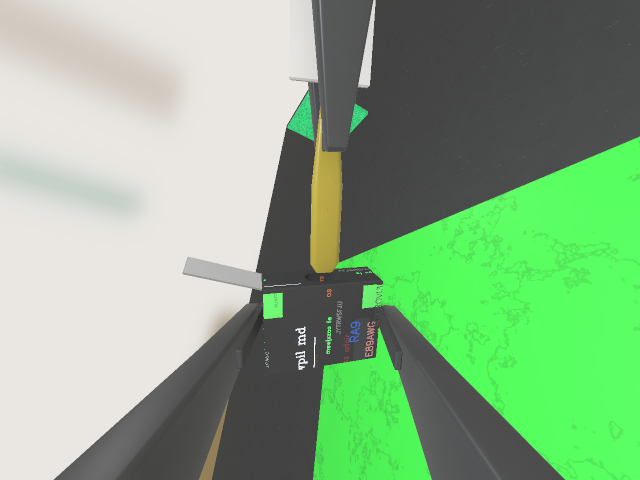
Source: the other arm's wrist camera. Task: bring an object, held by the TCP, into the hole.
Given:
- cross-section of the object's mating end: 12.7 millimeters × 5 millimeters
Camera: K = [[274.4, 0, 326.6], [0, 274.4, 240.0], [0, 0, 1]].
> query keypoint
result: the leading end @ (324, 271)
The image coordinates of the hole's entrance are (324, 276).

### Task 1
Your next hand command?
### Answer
It's lined up and straight, so slide it straight in.
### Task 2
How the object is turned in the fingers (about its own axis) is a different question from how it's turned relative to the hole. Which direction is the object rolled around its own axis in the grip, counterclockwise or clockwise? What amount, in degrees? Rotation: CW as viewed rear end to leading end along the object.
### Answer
0°
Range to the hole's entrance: 12.2 cm
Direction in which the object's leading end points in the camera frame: [-0.03, 0.96, 0.28]
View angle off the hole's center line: 66°
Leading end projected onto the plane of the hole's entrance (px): (324, 276)
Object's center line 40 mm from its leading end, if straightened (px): (327, 178)
